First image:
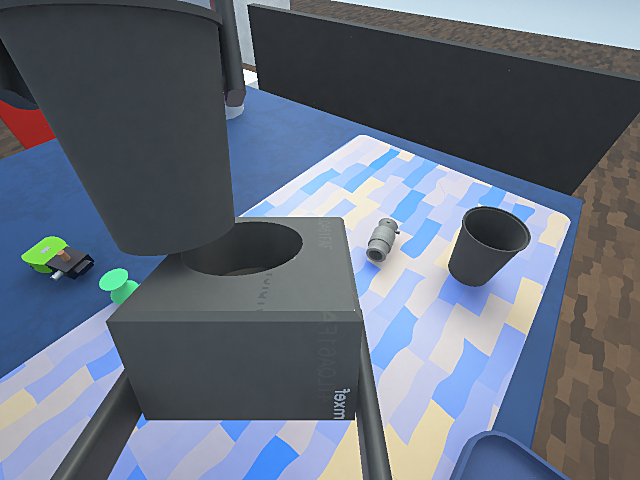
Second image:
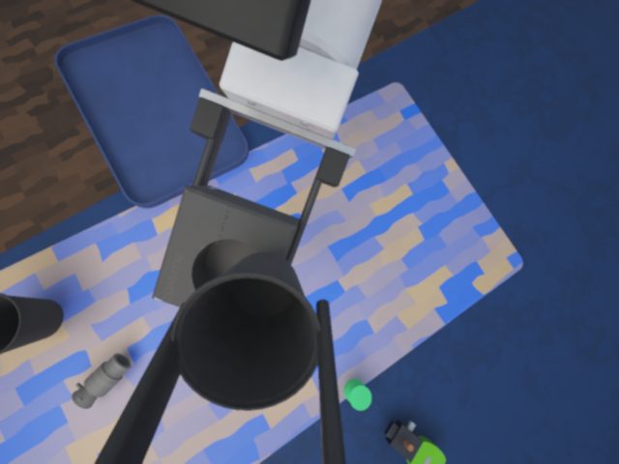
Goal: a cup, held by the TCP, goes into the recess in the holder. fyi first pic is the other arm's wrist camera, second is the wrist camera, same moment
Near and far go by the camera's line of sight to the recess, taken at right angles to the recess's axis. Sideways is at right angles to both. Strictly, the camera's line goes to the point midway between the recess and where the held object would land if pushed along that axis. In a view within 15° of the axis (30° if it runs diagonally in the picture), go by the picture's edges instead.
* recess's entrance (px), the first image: [244, 244]
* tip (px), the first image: [179, 228]
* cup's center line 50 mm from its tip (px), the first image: [133, 71]
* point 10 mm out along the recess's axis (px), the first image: [241, 220]
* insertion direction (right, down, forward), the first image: [0.00, 0.90, 0.44]
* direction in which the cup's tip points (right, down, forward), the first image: [0.05, 0.89, 0.46]
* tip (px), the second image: [264, 285]
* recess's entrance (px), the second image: [229, 276]
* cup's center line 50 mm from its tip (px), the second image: [252, 328]
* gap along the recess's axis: 9.0 mm
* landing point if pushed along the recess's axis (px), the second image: [266, 280]
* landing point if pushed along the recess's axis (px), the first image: [184, 250]
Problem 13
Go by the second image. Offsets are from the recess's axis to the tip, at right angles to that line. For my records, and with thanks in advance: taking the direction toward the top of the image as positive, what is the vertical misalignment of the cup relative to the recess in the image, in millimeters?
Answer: -2.5 mm
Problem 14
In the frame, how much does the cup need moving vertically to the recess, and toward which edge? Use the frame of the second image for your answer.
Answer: 2.5 mm, toward the top edge
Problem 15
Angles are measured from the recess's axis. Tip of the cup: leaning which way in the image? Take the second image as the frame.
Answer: Left
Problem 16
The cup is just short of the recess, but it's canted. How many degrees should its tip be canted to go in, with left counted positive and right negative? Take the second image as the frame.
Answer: -3°
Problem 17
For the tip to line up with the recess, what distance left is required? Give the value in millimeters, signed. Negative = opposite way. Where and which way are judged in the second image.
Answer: 21.9
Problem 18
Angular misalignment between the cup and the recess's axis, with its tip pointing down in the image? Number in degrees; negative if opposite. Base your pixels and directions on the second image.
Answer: 0
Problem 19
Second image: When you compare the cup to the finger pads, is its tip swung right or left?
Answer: left
